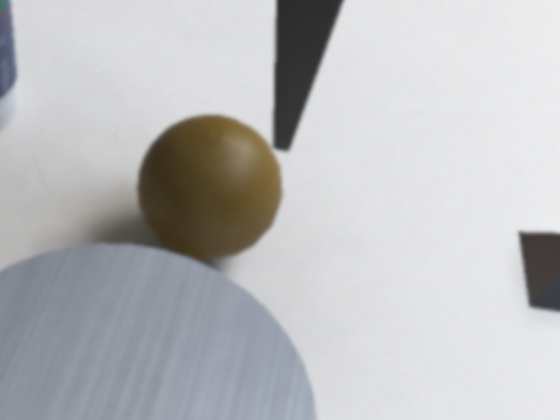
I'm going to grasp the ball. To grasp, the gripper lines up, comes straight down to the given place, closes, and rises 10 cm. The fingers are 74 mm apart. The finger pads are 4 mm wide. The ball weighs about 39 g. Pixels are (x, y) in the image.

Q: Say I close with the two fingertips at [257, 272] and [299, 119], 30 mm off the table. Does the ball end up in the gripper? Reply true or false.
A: false
